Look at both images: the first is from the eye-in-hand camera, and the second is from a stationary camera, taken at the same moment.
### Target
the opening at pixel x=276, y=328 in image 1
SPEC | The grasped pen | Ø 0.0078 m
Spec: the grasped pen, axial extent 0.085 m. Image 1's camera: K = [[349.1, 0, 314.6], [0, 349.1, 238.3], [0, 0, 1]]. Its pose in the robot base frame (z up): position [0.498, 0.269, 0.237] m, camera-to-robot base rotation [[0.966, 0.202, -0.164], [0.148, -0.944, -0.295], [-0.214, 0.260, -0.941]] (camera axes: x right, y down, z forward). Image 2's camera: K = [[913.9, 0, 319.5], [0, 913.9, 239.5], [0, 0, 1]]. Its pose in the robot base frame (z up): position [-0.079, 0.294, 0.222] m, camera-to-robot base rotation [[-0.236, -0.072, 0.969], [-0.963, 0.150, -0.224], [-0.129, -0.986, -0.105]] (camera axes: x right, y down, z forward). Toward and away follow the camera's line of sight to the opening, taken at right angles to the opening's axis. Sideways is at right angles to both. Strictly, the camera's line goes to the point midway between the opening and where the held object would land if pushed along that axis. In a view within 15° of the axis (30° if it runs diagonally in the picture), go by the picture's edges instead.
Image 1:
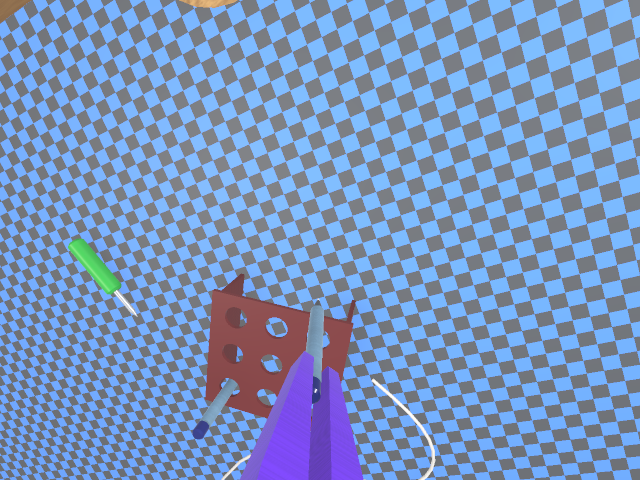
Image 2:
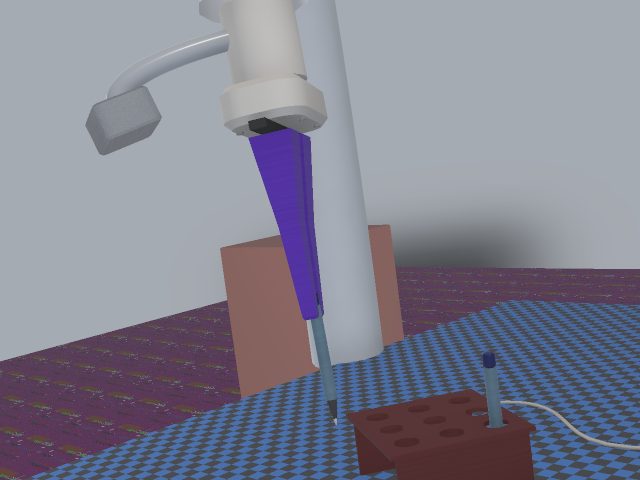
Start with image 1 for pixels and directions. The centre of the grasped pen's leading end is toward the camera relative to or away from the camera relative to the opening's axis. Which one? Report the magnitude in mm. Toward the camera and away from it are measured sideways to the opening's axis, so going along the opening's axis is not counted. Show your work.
Image 1: leading end at [318, 298], opening at [276, 328]
Image 2: leading end at [336, 424], opening at [391, 429]
Let g be the gap along the axis, d the offset away from image 1's camera, and s the offset to the right in image 1
s ≈ 14.0 mm
In image 1 it looks -28.4 mm out along the axis: 0.57 g + 0.82 d - 0.04 s = -28.4
In image 2 it looks 6.6 mm out along the axis: 0.95 g - 0.01 d + 0.31 s = 6.6
Solving: g = 2.0 mm, d = -35.3 mm
Final answer: 35.3 mm toward

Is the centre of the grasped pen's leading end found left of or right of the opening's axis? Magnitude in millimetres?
14.0 mm right

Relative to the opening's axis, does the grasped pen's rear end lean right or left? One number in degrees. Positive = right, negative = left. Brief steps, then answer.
Leading end at [318, 298]
50 mm back along its center line: [314, 345]
If it were straight, that would be at [296, 342]
The difference has a component of 16.4 px right
At about 2.1 px/mm, that's 16.4 / 2.1 = 7.8 mm
Its rear end leans asin(7.8 / 50) = 9° that way, so its leading end points left
Final answer: +9
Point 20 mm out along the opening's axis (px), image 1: [265, 345]
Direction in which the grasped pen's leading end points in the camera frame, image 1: [0.04, -0.28, 0.96]
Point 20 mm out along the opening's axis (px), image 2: [387, 397]
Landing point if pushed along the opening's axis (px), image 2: [336, 427]
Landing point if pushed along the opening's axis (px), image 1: [318, 297]
